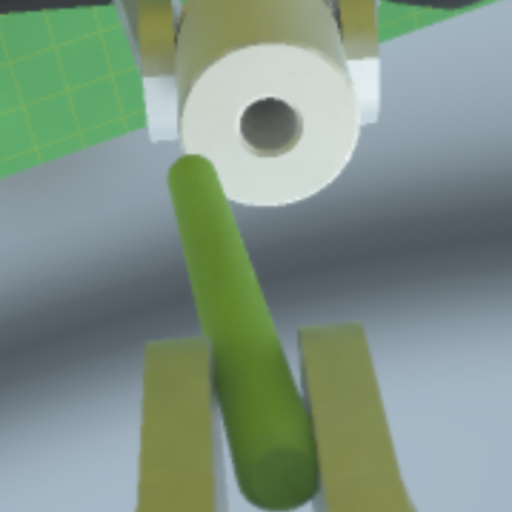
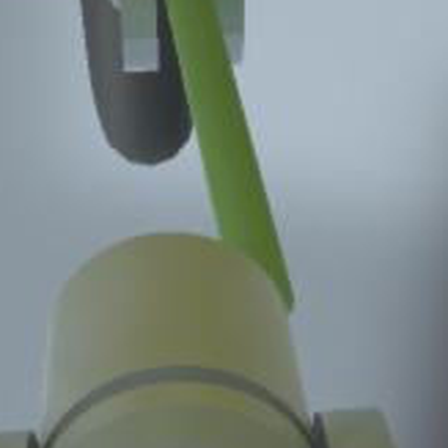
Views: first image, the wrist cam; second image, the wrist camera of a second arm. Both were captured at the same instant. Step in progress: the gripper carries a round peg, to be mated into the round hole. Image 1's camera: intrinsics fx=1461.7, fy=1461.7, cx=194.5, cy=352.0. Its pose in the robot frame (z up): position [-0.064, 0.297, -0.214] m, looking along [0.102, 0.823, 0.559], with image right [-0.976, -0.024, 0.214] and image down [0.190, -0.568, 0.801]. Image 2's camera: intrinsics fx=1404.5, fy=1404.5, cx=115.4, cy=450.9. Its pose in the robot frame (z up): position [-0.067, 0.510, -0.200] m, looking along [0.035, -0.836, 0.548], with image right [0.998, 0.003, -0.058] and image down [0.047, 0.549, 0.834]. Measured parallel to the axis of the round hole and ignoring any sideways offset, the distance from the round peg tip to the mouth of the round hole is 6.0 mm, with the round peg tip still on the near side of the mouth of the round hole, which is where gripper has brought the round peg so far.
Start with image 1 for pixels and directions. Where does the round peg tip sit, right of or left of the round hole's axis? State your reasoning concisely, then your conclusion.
Tip at (191, 177), round hole at (269, 126)
Gap along the axis ≈ 6.0 mm
Pushed straight in, it lands at (190, 148)
Its miss has a component of 79.9 px left
Scale that way ≈ 10.65 px/mm
Offset = 79.9 / 10.65 = 7.5 mm
So: Left

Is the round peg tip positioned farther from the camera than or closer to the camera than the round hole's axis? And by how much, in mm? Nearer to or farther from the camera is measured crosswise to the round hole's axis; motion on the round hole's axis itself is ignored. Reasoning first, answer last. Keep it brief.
Image 1: tip at (191, 177), round hole at (269, 126)
Image 2: tip at (266, 310), round hole at (168, 339)
Let g be the gap along the axis, d the offset away from image 1's camera, and s the offset to the right in image 1
s ≈ -7.5 mm
In image 1 it looks 3.4 mm out along the axis: 0.43 g + 0.9 d + 0.06 s = 3.4
In image 2 it looks 1.7 mm out along the axis: 0.5 g - 0.87 d + 0.01 s = 1.7
Solving: g = 6.0 mm, d = 1.4 mm
So: 1.4 mm farther

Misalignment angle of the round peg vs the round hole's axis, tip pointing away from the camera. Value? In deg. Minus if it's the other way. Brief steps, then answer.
If it were straight, the round peg would be seen about 27° from end-on
It's seen about 14° from end-on
Its rear end leans 27 - 14 = 13° closer to the camera, so its tip points farther from the camera
So: 13

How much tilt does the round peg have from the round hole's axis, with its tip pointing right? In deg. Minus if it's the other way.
-4
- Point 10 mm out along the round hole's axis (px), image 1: (276, 175)
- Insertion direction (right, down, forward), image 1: [-0.02, -0.55, 0.83]
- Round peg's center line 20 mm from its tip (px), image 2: (227, 154)
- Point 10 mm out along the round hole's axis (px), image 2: (164, 275)
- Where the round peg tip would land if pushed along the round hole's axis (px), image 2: (273, 350)
